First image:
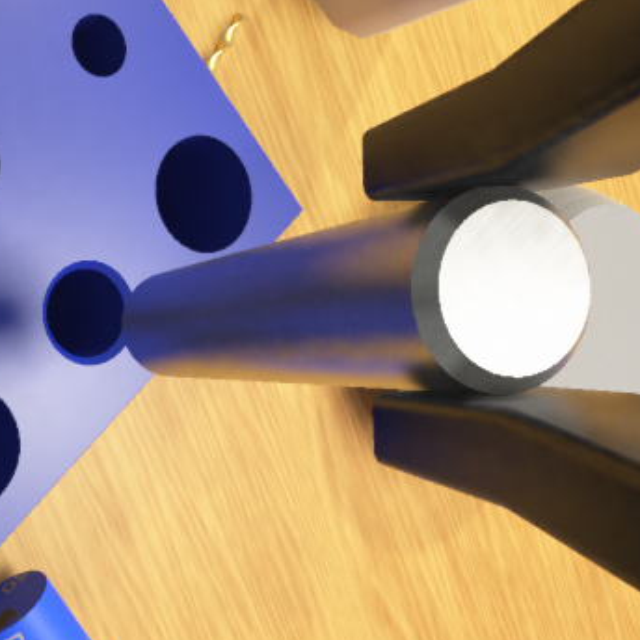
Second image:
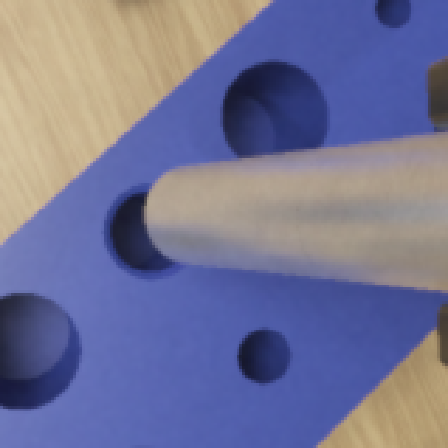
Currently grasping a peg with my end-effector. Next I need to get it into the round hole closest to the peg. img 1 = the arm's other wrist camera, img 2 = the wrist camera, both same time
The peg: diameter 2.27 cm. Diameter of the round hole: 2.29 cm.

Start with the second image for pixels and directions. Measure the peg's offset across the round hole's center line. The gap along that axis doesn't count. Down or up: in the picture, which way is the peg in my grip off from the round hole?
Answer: up
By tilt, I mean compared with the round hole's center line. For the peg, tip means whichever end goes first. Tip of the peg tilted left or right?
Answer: Left
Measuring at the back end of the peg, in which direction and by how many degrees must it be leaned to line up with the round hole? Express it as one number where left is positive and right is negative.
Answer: +14°
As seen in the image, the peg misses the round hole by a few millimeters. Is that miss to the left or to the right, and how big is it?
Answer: To the right, 1.9 mm
